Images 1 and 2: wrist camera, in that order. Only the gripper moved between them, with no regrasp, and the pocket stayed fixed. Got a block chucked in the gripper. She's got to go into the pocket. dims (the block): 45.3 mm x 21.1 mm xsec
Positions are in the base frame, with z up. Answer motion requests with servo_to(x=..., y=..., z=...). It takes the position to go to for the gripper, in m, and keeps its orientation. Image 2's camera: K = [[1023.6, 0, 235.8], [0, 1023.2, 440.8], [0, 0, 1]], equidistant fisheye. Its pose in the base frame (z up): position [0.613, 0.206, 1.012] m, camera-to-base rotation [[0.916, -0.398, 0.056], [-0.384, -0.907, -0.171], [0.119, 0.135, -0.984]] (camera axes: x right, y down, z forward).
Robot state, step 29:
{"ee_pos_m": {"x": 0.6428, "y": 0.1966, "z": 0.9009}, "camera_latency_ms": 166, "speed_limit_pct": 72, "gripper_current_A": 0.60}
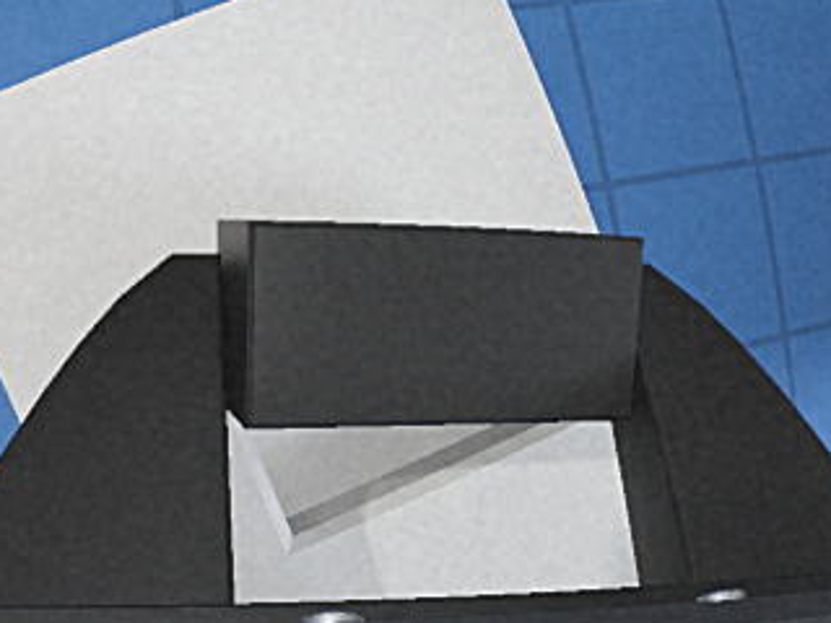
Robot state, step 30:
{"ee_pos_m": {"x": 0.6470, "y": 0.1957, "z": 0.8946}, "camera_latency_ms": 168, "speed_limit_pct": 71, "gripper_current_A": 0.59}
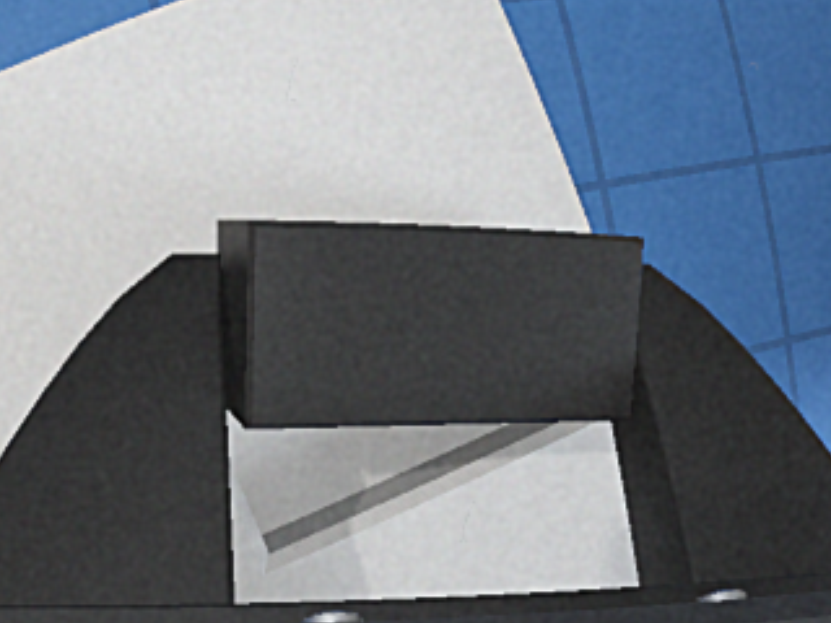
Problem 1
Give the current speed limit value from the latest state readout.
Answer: 71%

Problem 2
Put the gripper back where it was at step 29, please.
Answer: servo_to(x=0.6428, y=0.1966, z=0.9009)
